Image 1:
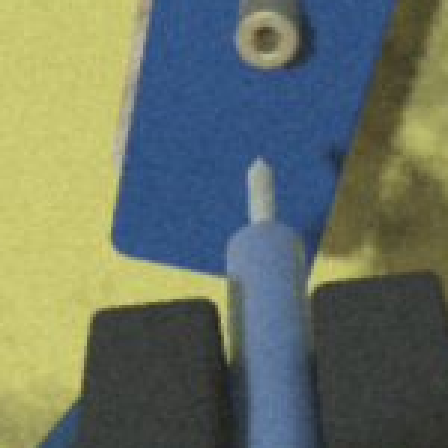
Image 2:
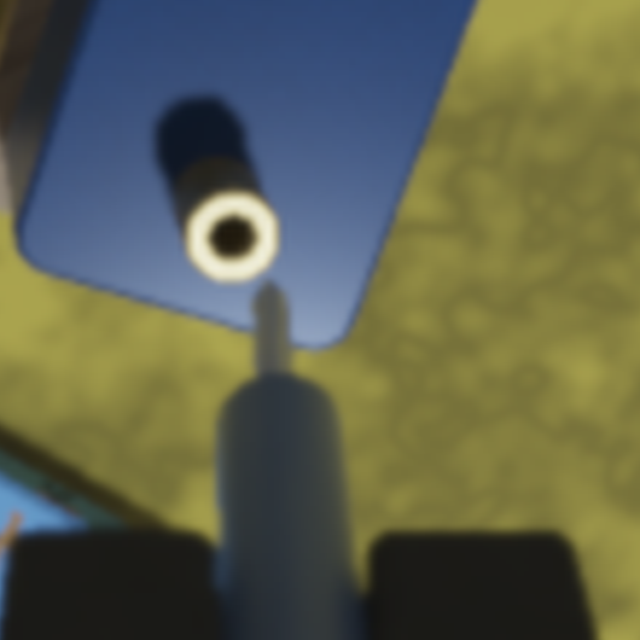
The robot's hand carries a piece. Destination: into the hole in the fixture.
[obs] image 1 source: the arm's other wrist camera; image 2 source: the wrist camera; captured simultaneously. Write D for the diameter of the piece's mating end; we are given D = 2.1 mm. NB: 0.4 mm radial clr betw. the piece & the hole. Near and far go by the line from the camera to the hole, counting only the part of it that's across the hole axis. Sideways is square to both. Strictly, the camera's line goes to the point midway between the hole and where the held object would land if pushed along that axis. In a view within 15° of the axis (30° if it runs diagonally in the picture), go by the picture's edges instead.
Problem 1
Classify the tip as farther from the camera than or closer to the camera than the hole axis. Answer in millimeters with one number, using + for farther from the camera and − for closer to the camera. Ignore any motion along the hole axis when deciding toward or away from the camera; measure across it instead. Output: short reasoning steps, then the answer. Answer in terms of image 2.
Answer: Image 2: tip at [268, 280], hole at [232, 237]
Image 1: tip at [258, 159], hole at [265, 42]
Let g be the gap along the axis, d the offset away from image 2's camera, and s the offset to the right in image 2
s ≈ 0.9 mm
In image 2 it looks 3.0 mm out along the axis: 0.32 g + 0.95 d - 0.01 s = 3.0
In image 1 it looks 10.4 mm out along the axis: 0.47 g - 0.72 d + 0.52 s = 10.4
Solving: g = 17.1 mm, d = -2.6 mm
Answer: -2.6

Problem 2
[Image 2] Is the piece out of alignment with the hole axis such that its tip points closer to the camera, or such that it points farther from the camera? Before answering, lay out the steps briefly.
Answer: If it were straight, the piece would be seen about 20° from end-on
It's seen about 24° from end-on
Its back end leans 24 - 20 = 4° farther from the camera, so its tip points closer to the camera
Answer: Closer

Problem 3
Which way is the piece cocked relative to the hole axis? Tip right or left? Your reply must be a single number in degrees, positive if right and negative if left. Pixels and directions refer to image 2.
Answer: 8

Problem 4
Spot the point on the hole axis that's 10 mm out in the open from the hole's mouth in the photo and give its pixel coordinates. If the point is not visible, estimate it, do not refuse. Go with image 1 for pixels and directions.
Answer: [259, 92]

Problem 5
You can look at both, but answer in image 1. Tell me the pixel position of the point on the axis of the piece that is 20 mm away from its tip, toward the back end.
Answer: [265, 268]

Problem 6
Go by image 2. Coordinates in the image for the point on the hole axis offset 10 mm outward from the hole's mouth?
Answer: [253, 286]

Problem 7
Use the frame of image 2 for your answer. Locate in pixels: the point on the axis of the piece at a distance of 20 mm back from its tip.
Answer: [280, 447]

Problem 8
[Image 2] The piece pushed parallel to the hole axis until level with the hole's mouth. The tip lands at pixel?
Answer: [231, 196]

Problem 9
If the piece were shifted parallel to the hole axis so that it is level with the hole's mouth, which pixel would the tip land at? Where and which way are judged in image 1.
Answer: [270, 67]
